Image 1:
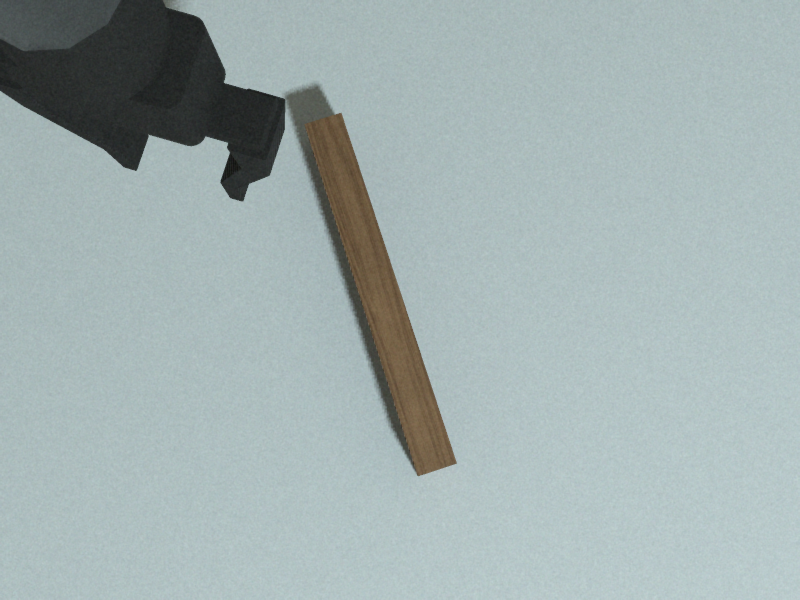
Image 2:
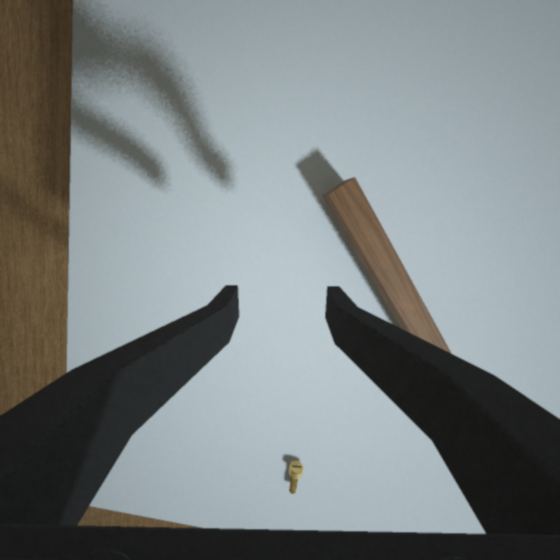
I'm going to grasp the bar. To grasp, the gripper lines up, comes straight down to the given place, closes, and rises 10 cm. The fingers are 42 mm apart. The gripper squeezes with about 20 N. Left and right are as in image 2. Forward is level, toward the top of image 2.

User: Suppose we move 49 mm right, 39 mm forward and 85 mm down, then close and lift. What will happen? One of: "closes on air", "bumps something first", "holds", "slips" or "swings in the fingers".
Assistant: holds

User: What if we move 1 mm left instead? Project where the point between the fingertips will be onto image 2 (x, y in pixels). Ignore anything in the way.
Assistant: [279, 301]

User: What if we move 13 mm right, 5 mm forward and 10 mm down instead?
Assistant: [306, 286]
